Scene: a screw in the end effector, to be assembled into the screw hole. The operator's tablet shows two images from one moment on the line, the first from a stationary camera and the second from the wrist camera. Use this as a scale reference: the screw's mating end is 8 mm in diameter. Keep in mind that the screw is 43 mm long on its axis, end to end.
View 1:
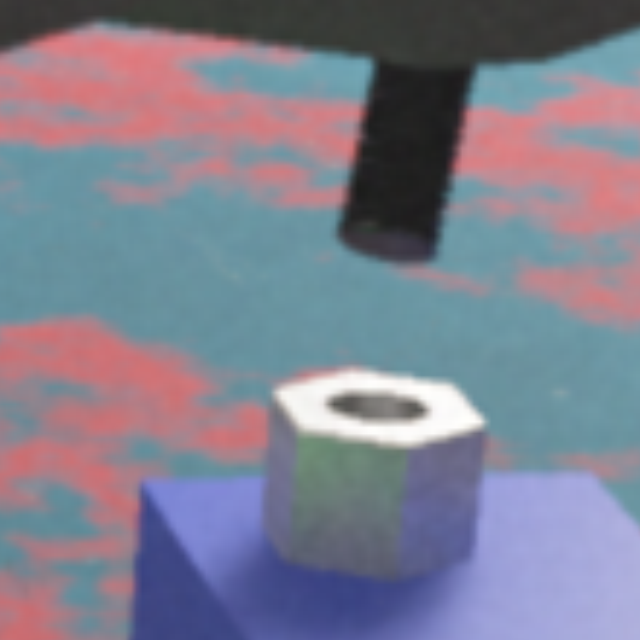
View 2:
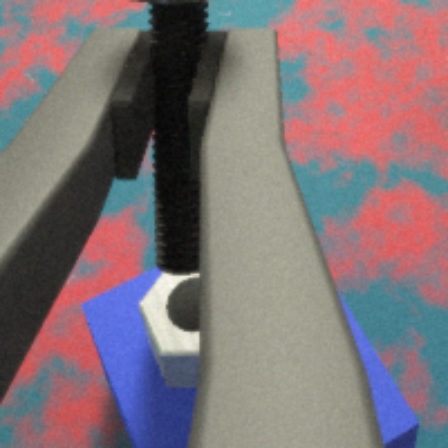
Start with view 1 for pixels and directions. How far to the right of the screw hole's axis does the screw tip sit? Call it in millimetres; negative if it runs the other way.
-0.4
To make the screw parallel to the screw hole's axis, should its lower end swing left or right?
Right
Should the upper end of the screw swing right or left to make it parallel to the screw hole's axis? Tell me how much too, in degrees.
6.8° left
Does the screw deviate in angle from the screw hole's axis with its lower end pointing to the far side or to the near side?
Near side
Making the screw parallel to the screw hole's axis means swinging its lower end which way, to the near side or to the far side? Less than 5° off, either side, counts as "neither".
Far side
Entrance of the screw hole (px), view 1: (378, 407)
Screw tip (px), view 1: (386, 248)
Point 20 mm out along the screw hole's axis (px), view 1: (400, 146)
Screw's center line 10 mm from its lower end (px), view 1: (413, 119)
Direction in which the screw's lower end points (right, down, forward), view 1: [-0.22, 0.95, -0.20]
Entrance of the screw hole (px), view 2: (195, 303)
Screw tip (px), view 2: (185, 262)
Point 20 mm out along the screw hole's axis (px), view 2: (182, 227)
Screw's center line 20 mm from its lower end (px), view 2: (181, 117)
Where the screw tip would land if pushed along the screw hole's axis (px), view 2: (193, 308)
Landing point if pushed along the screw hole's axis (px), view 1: (372, 409)
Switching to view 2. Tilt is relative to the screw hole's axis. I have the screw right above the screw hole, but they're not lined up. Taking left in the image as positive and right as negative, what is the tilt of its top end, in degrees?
-8.0°
